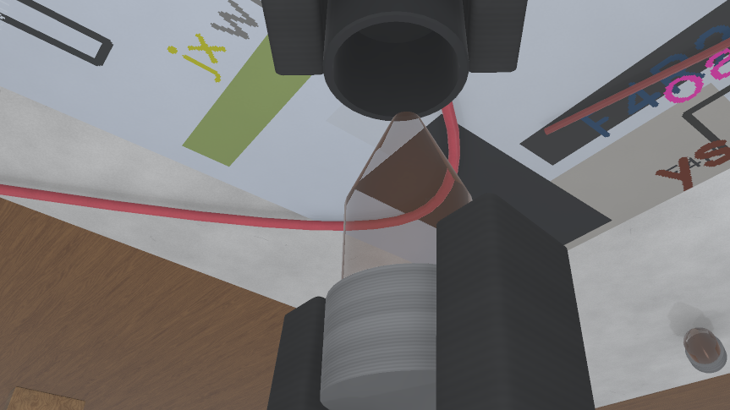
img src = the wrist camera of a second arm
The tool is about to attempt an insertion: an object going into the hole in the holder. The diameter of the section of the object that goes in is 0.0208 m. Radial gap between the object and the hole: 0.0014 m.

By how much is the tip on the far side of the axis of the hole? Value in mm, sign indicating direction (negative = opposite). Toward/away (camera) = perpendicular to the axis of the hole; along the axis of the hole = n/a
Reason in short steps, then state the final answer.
Tip at (406, 121), hole at (396, 73)
Gap along the axis ≈ 10.2 mm
Pushed straight in, it lands at (405, 80)
Its miss has a component of 7.3 px further from the camera
Scale that way ≈ 3.94 px/mm
Offset = 7.3 / 3.94 = 1.9 mm
Final answer: 1.9
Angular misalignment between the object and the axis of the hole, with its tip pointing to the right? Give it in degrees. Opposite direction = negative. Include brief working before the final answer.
Tip at (406, 121)
30 mm back along its center line: (410, 270)
If it were straight, that would be at (410, 270)
The difference has a component of 0.0 px to the right
At about 6.57 px/mm, that's 0.0 / 6.57 = 0.0 mm
Its back end leans asin(0.0 / 30) = 0° that way
Final answer: 0
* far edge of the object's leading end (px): (406, 131)
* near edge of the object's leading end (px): (406, 111)
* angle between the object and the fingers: 8°
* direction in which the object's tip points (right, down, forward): [-0.02, -0.85, 0.53]
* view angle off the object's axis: 48°
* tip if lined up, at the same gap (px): (396, 114)
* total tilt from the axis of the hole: 0°
